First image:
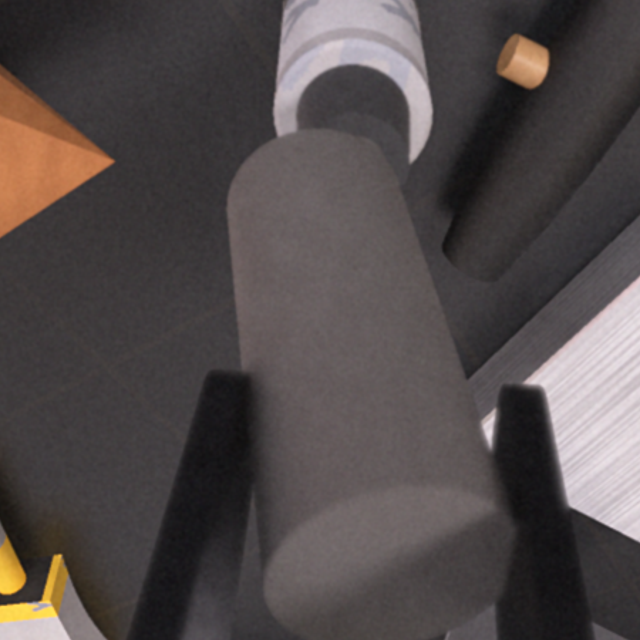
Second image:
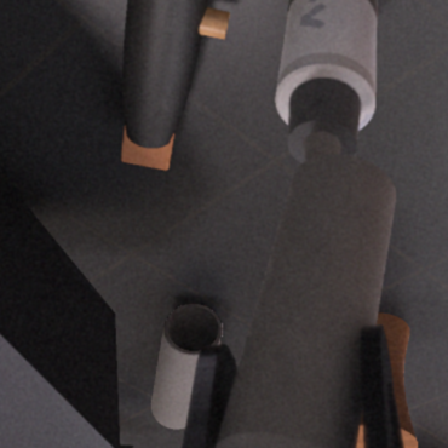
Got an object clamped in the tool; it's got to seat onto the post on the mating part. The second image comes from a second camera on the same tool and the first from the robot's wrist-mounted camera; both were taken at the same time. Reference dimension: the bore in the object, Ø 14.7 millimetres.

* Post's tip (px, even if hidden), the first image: [355, 198]
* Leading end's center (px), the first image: [314, 207]
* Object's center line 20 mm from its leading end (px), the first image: [342, 333]
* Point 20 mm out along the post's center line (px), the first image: [359, 319]
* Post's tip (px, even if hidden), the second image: [319, 174]
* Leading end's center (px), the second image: [344, 188]
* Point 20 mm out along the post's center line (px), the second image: [311, 274]
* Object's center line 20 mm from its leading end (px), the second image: [321, 292]
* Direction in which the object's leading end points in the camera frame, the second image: [0.16, -0.66, 0.73]
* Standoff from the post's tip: 3.0 mm
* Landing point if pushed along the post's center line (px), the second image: [344, 175]
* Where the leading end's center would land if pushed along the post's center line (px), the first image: [315, 191]
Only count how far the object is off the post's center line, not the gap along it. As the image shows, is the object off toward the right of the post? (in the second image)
Yes
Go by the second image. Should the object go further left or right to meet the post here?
left
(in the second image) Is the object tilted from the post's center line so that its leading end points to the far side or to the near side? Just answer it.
Near side
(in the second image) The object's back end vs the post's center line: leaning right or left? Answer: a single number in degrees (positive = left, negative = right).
7
